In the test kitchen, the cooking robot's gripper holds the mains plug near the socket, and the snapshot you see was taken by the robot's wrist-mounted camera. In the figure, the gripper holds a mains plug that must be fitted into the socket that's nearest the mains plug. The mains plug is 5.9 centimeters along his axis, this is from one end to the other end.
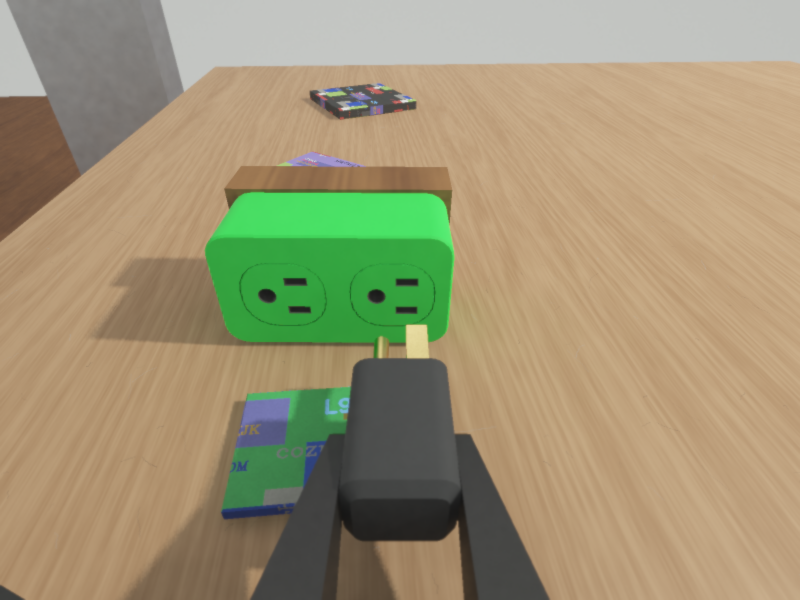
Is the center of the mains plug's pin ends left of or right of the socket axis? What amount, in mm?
2.7 mm right
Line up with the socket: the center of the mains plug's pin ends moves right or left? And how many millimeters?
2.7 mm left
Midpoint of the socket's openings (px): (392, 296)
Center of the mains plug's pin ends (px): (399, 341)
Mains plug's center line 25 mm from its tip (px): (399, 401)
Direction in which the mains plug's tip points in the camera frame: [0.00, -0.60, 0.80]
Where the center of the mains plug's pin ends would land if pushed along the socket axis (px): (399, 296)
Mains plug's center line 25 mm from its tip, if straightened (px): (399, 401)
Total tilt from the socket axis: 0 degrees
